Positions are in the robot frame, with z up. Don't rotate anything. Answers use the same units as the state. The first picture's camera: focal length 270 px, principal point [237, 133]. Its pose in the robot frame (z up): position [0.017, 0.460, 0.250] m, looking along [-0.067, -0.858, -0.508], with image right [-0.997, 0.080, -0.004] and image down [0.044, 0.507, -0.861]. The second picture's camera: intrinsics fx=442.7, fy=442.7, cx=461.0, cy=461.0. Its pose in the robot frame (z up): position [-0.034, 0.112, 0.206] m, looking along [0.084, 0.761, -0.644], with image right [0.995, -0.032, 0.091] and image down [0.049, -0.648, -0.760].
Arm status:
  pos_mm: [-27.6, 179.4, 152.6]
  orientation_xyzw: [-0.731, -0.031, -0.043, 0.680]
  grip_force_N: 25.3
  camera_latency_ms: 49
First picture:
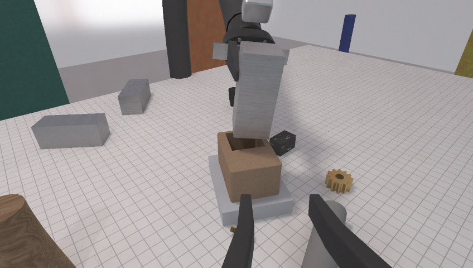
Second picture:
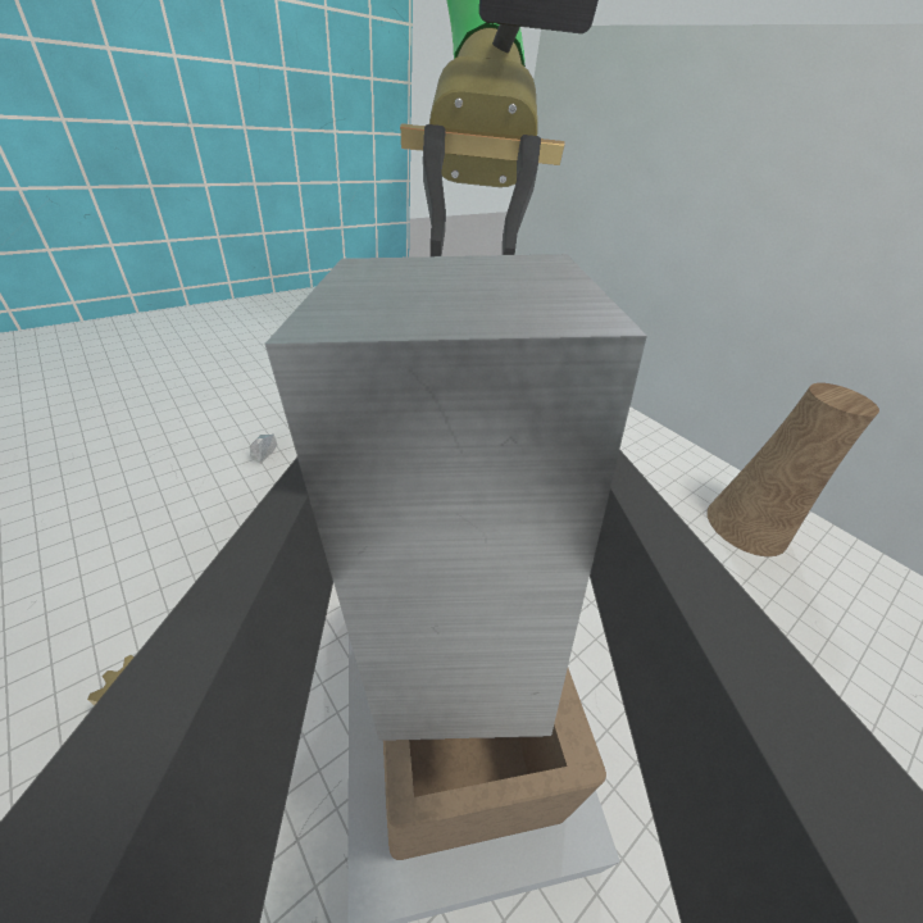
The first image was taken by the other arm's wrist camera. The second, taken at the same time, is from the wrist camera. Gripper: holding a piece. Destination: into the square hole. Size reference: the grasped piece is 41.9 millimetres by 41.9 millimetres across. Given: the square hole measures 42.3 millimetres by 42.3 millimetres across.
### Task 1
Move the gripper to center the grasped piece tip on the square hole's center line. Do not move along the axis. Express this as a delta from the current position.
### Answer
[5.6, -4.0, 0.0]
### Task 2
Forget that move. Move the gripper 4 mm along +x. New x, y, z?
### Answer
[-23.6, 179.4, 152.6]
